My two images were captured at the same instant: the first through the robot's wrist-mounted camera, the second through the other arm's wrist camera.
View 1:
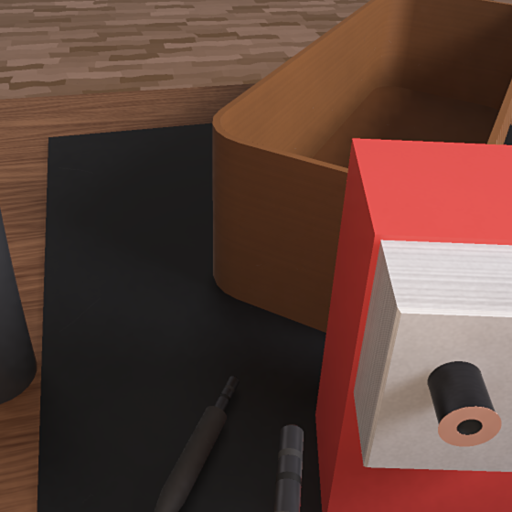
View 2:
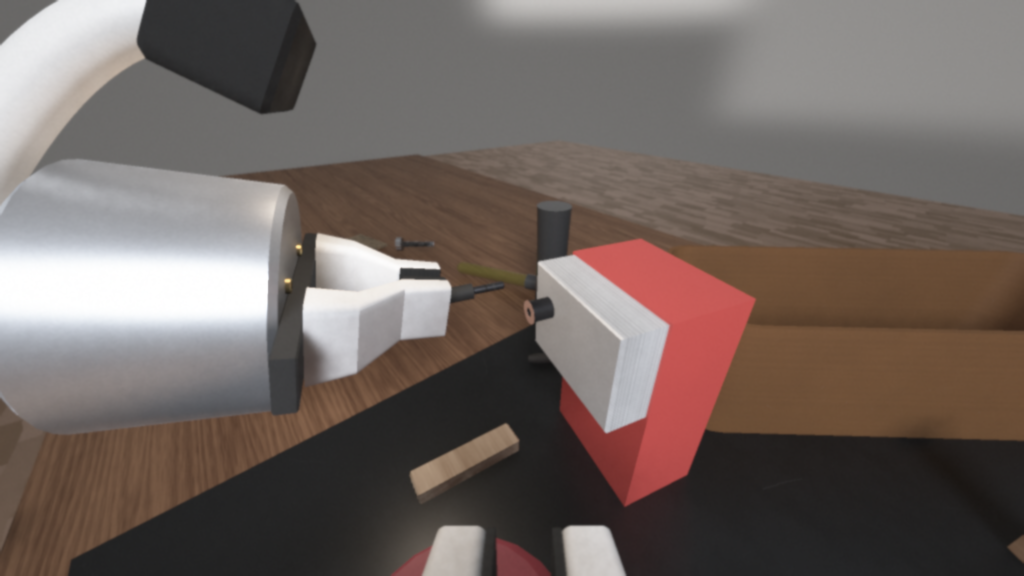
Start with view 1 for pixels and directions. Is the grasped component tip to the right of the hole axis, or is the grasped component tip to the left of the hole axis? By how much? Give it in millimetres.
26.1 mm left
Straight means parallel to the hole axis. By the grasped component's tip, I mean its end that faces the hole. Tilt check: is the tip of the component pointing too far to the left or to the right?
right
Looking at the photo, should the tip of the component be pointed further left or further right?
It should be pointed further left.
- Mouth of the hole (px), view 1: (469, 427)
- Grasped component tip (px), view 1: (292, 429)
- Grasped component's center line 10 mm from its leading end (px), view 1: (287, 494)
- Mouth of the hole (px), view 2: (529, 312)
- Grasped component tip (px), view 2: (503, 284)
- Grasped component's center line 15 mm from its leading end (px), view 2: (470, 291)
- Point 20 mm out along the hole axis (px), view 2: (479, 324)
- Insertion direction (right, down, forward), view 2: [0.91, -0.20, 0.36]
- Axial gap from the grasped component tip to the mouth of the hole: 0.3 mm
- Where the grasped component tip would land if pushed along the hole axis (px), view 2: (504, 284)
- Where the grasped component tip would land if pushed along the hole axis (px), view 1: (292, 427)
